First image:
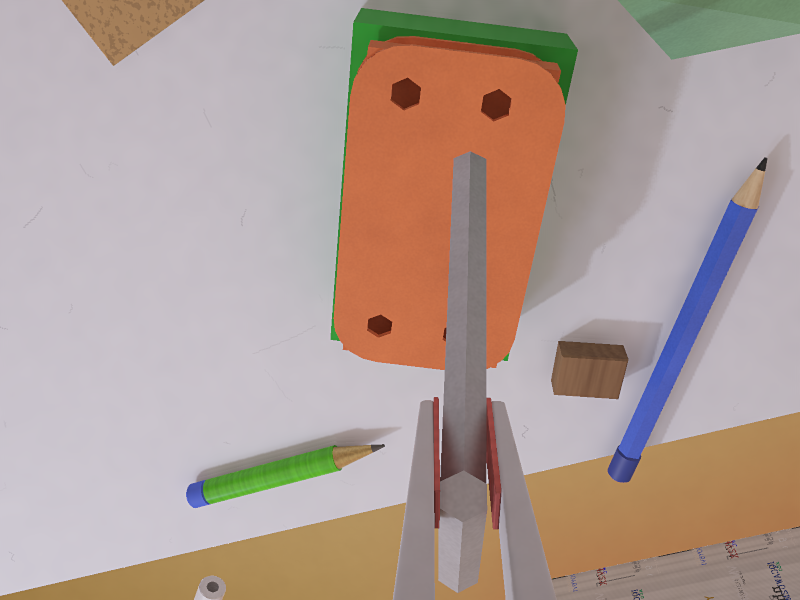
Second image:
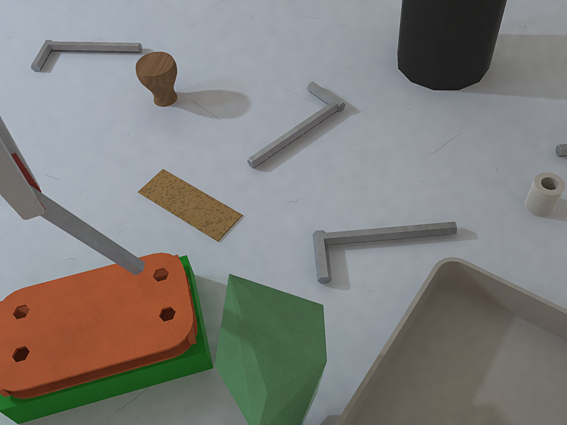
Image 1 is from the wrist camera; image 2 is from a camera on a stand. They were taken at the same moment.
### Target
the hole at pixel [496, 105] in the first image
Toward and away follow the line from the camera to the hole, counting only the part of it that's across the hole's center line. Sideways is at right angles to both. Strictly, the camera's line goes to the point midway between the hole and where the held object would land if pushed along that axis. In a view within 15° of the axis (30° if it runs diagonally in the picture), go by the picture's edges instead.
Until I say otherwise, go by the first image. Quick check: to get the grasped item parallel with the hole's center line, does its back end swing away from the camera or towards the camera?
towards
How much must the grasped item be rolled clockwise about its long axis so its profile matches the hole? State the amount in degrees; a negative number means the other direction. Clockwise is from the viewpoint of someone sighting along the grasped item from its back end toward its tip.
7.1
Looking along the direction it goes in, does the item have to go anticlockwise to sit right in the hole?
No
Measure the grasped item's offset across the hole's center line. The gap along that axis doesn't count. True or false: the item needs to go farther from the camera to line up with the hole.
False
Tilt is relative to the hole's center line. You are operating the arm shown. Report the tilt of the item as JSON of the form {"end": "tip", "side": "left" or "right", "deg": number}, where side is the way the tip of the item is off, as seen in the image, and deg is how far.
{"end": "tip", "side": "right", "deg": 5.1}
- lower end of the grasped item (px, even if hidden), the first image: (469, 164)
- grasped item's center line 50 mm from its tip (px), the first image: (465, 344)
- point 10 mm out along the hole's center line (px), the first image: (498, 116)
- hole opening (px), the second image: (167, 313)
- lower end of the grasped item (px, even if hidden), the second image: (138, 267)
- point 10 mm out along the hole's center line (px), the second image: (162, 304)
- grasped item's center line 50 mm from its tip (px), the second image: (62, 218)
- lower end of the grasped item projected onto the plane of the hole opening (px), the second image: (157, 303)
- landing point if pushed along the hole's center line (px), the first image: (465, 117)
